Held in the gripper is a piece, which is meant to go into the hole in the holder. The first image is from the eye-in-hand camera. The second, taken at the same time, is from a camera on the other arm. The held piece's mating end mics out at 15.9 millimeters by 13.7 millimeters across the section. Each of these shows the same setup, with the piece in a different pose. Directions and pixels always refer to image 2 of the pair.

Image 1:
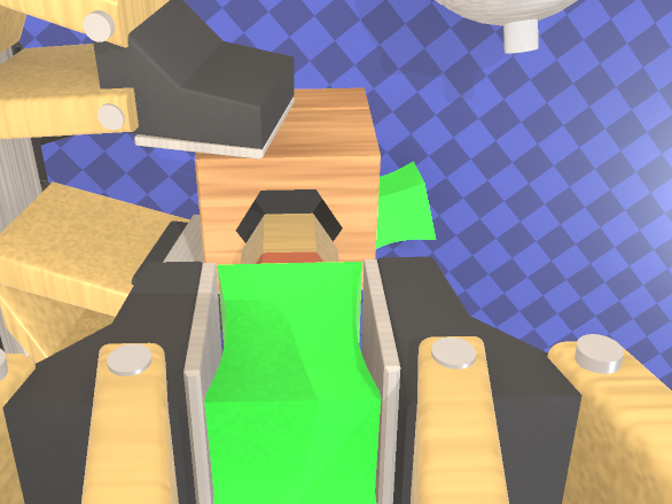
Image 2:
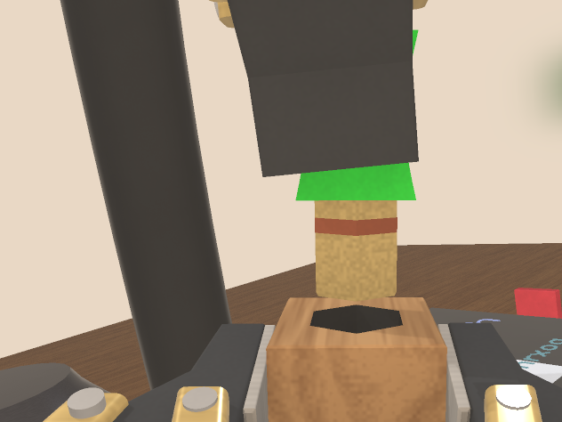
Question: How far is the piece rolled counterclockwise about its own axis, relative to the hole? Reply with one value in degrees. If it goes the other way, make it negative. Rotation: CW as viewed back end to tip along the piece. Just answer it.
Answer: 0

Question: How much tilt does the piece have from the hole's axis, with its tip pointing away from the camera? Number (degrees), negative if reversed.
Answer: 0

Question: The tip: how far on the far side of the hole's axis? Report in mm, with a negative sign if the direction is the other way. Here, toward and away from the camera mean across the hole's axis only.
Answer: 0

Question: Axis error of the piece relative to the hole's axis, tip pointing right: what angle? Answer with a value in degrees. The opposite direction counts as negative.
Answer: 0

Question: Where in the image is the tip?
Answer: (356, 290)

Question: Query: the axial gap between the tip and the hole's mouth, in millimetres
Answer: 5 mm

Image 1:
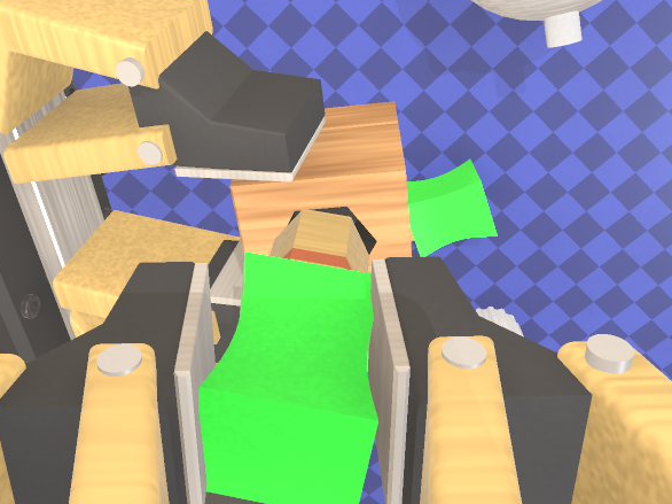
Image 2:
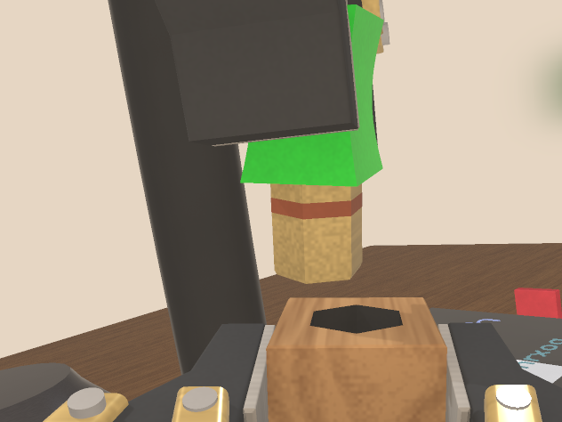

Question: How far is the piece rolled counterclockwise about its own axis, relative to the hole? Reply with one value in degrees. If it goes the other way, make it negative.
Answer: -14

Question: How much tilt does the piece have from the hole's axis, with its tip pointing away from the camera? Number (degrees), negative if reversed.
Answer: 6

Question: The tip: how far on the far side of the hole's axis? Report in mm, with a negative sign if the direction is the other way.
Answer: 0

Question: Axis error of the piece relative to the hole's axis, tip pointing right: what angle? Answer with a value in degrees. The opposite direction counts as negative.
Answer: 0

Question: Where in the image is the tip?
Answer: (319, 270)

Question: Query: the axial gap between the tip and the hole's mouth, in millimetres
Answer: 9 mm
